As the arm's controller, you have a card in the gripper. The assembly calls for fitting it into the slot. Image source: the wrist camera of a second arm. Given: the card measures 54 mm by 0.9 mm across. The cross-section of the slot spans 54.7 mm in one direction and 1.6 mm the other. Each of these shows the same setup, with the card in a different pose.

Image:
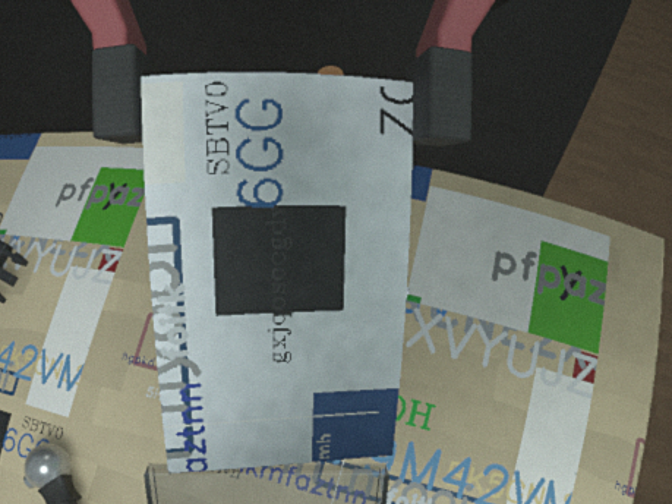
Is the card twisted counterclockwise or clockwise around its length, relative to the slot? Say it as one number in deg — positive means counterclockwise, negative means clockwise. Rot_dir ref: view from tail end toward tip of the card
8
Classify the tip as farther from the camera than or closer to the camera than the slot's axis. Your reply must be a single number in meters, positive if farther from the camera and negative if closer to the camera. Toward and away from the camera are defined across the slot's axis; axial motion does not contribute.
-0.0005
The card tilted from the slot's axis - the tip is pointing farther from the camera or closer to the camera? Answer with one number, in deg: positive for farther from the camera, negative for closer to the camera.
0
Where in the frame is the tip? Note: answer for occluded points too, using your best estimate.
(283, 464)
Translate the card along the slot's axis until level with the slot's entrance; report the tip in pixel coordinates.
(283, 469)
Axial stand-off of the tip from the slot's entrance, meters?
0.0015 m

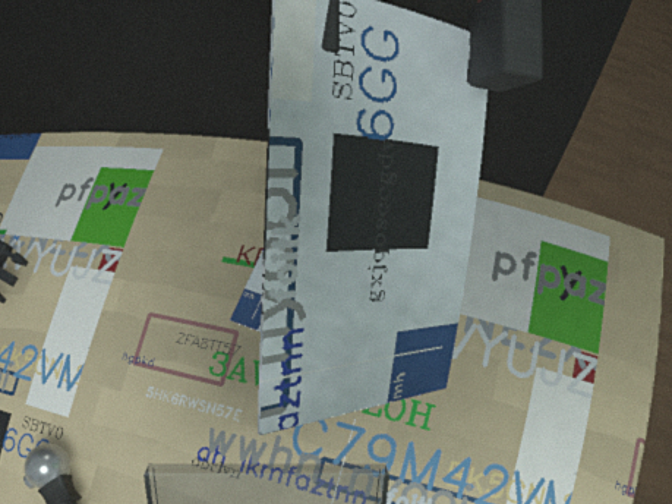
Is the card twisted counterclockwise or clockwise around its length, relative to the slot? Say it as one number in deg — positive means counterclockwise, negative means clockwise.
30
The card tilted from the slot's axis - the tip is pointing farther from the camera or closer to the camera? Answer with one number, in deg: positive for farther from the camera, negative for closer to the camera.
4
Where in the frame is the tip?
(363, 408)
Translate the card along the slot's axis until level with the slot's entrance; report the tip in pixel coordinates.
(358, 469)
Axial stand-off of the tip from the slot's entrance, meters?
0.0157 m

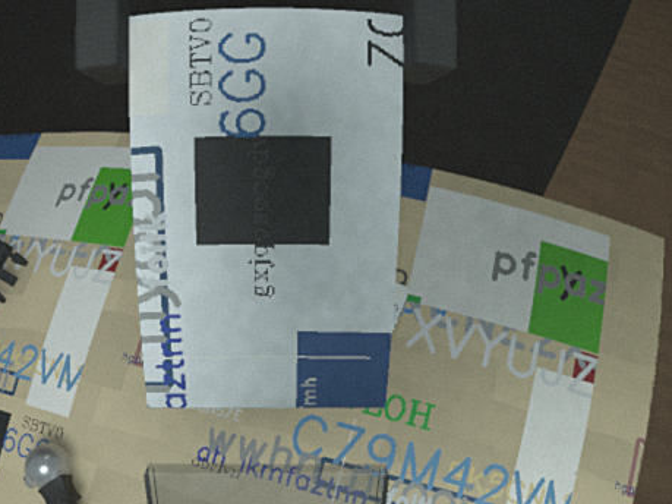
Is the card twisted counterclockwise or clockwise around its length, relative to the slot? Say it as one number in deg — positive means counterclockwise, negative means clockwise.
0
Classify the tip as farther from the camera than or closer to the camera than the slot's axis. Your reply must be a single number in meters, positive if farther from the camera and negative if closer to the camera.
0.0000
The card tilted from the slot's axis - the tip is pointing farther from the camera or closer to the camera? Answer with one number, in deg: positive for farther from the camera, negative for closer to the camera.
0
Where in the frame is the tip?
(266, 407)
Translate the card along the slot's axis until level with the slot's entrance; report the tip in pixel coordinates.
(266, 468)
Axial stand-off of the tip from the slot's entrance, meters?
0.0158 m

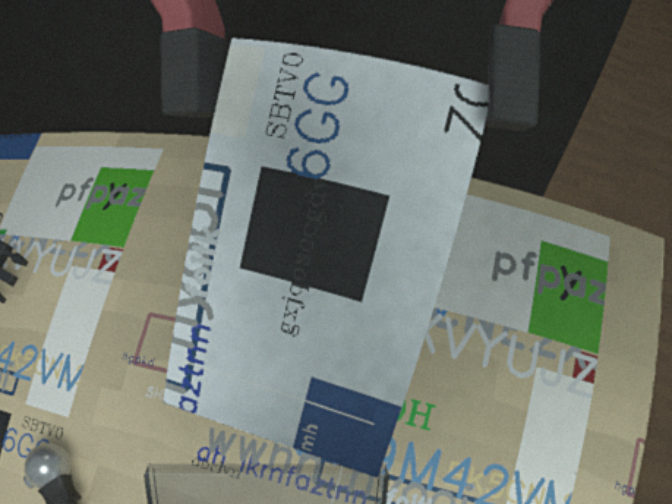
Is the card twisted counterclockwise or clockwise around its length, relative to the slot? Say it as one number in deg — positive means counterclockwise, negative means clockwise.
-19
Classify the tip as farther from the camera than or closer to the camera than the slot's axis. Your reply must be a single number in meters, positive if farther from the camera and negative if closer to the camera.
-0.0003
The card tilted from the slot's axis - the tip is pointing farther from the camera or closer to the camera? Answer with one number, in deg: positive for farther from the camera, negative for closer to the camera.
0
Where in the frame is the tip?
(266, 438)
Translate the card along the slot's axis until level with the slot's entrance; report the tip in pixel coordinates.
(266, 469)
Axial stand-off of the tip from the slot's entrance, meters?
0.0081 m

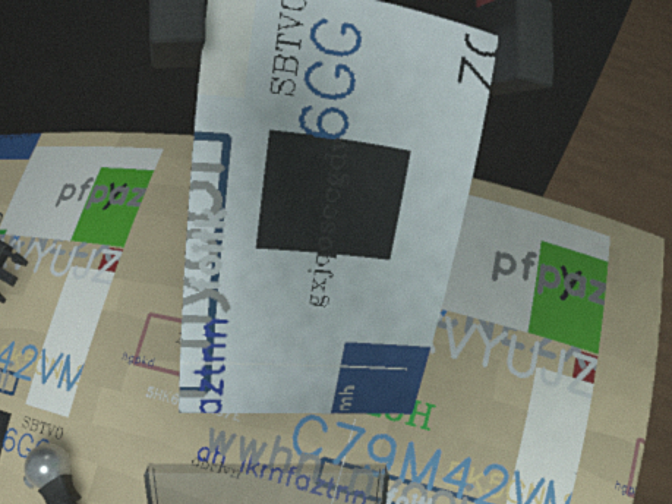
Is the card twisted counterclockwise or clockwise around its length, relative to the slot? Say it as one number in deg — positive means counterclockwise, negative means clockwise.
10
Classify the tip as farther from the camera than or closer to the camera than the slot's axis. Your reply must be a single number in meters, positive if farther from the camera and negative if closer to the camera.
-0.0020
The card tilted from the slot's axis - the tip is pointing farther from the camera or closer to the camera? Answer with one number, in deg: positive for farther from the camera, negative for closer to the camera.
7
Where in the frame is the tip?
(301, 412)
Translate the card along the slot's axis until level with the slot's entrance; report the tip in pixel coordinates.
(299, 473)
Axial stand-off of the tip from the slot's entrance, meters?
0.0155 m

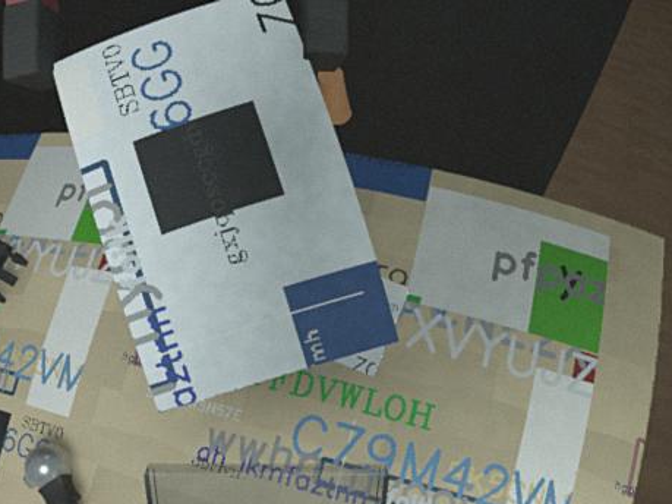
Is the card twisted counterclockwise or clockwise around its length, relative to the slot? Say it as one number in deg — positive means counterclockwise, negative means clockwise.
0
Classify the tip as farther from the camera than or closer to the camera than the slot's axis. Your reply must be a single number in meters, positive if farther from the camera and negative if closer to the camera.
-0.0036
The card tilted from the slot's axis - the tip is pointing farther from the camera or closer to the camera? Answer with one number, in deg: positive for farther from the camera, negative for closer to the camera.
-12
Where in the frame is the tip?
(277, 376)
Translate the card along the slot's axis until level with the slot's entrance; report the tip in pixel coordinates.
(276, 476)
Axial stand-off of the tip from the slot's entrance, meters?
0.0244 m

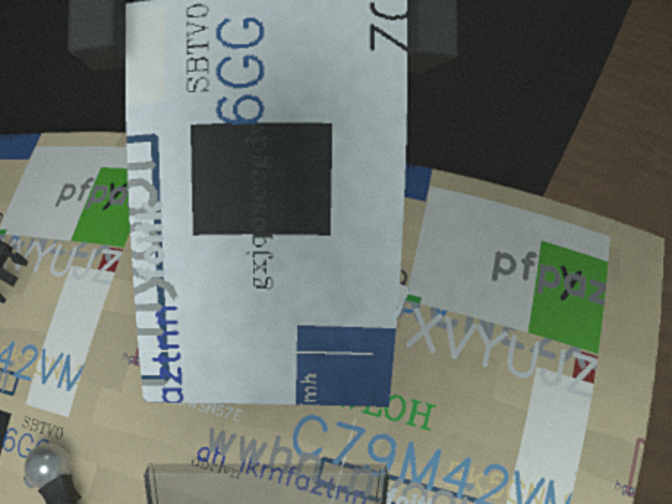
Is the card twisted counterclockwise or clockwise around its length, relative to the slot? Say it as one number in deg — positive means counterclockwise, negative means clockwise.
-3
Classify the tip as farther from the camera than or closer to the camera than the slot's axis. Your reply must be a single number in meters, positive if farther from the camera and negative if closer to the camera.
-0.0034
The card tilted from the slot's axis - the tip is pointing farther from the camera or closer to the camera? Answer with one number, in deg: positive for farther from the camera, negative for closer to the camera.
0
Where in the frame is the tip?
(265, 403)
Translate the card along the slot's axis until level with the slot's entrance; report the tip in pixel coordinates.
(265, 475)
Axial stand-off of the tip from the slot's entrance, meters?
0.0181 m

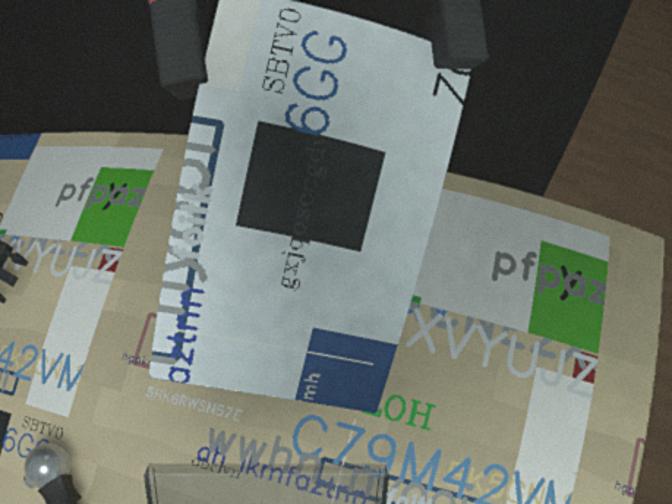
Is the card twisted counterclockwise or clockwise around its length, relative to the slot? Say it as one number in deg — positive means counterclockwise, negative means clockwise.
6
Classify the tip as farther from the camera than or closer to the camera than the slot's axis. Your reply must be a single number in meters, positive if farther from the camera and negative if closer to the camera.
0.0031
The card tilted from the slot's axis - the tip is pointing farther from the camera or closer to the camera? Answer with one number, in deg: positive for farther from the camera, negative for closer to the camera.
0
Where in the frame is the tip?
(266, 395)
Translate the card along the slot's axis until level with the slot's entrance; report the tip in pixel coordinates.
(266, 462)
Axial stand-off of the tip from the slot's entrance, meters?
0.0174 m
